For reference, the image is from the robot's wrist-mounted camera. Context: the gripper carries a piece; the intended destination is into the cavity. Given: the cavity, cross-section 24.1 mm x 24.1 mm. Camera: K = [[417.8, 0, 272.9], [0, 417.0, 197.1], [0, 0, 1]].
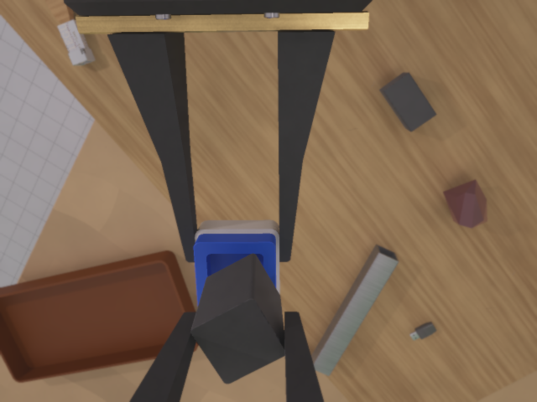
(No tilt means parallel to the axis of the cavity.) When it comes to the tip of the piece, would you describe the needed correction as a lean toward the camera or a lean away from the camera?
Toward

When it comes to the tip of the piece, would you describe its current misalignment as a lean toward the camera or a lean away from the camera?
Away

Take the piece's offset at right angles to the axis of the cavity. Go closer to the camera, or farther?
Farther.

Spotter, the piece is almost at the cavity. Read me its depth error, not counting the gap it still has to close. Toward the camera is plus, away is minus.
+1.4 mm

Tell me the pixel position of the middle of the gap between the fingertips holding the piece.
(241, 318)

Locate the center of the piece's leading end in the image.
(243, 288)

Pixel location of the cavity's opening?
(235, 279)

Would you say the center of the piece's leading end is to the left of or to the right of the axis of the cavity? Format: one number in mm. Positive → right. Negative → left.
3.8

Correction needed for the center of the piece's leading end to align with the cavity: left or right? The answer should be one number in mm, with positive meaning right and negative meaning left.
-3.8

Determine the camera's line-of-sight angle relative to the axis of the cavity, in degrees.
29 degrees

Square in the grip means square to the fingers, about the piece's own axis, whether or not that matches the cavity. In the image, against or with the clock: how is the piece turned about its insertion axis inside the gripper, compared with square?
against the clock

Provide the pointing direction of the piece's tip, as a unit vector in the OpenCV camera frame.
[-0.03, -0.23, 0.97]

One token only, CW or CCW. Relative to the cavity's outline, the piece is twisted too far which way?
CCW

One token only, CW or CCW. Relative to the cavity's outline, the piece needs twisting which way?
CW

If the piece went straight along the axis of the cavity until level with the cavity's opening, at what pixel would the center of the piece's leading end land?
(245, 278)

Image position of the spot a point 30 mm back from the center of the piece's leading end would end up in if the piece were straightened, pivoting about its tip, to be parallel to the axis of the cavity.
(236, 332)
